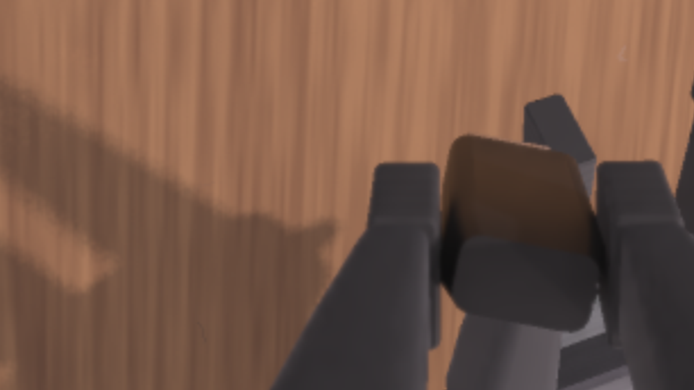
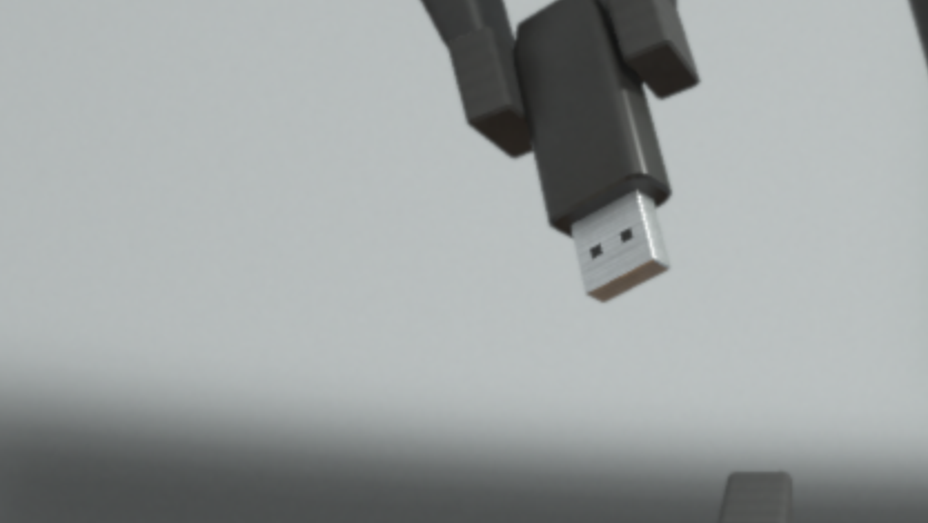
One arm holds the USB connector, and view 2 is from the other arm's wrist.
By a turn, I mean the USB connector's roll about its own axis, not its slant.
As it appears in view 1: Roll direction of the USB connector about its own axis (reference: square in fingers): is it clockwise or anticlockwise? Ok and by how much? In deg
12 degrees clockwise
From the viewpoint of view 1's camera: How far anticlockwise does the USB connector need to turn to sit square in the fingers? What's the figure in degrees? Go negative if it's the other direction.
12
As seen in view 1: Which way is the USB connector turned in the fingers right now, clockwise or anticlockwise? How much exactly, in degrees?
12 degrees clockwise
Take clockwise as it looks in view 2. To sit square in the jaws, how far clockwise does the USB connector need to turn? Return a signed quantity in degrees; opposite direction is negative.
12
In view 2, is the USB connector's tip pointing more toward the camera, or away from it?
Toward
